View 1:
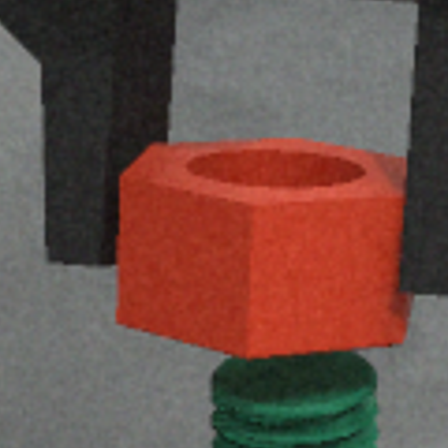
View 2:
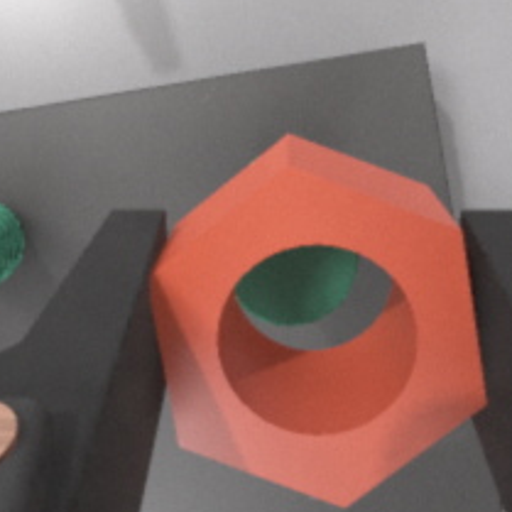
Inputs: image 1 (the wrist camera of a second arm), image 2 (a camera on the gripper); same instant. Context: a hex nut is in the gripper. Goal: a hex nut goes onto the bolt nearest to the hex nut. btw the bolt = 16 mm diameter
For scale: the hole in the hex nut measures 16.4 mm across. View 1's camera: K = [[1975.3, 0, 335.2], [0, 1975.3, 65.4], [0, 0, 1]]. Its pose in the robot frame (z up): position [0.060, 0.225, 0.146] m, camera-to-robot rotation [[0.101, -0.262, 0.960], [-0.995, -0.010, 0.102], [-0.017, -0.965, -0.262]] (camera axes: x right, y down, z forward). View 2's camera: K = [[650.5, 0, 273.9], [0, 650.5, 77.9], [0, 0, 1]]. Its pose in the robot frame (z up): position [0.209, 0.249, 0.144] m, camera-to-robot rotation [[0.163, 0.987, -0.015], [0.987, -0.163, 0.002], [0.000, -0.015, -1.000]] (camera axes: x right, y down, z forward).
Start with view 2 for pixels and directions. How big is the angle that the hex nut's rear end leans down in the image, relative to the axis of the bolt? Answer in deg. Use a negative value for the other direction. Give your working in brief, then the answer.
Leading end at [312, 274]
10 mm back along its center line: [315, 320]
If it were straight, that would be at [318, 307]
The difference has a component of 13.7 px down in the image
At about 11.56 px/mm, that's 13.7 / 11.56 = 1.2 mm
Its rear end leans asin(1.2 / 10) = 7° that way, so its leading end points up in the image
So: 7

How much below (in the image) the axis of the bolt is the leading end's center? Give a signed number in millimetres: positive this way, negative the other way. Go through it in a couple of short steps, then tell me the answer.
Leading end at [312, 274], bolt at [289, 258]
Gap along the axis ≈ 5.7 mm
Pushed straight on, it lands at [309, 259]
Its miss has a component of 0.9 px down in the image
Scale that way ≈ 9.04 px/mm
Offset = 0.9 / 9.04 = 0.1 mm
So: 0.1

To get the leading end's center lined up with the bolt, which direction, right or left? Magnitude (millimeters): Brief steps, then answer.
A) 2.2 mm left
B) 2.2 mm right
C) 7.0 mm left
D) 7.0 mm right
Leading end at [312, 274], bolt at [289, 258]
Gap along the axis ≈ 5.7 mm
Pushed straight on, it lands at [309, 259]
Its miss has a component of 19.4 px right
Scale that way ≈ 9.01 px/mm
Offset = 19.4 / 9.01 = 2.2 mm
So: A

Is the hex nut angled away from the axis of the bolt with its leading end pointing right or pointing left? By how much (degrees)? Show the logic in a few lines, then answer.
Leading end at [312, 274]
10 mm back along its center line: [315, 320]
If it were straight, that would be at [318, 307]
The difference has a component of 3.4 px left
At about 11.5 px/mm, that's 3.4 / 11.5 = 0.3 mm
Its rear end leans asin(0.3 / 10) = 2° that way, so its leading end points right
So: right, 2°
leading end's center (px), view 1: [270, 312]
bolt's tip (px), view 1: [293, 372]
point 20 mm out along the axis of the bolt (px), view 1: [288, 166]
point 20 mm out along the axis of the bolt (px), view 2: [295, 323]
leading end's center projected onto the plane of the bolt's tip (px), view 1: [271, 370]
